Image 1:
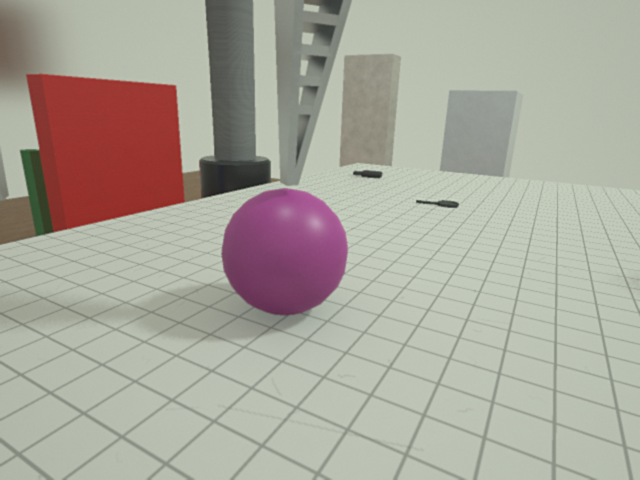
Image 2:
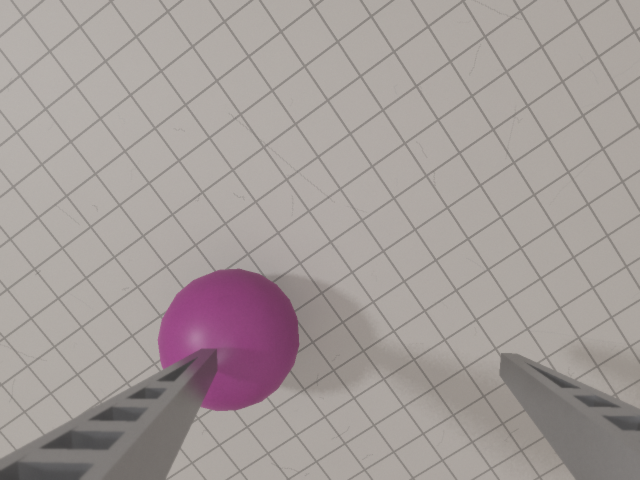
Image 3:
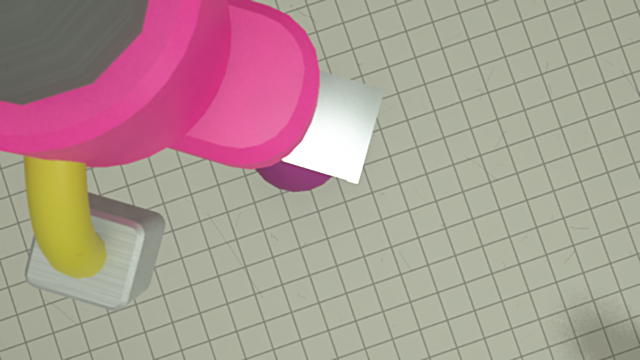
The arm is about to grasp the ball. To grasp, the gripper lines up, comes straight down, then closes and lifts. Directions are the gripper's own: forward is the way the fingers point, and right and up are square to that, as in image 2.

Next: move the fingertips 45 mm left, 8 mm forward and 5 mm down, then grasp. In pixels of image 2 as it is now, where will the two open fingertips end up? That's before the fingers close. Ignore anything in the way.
(88, 360) and (350, 365)

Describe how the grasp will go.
It slips out of the fingers as they lift.

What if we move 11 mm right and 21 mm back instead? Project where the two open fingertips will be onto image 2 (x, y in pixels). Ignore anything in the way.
(238, 396) and (581, 402)
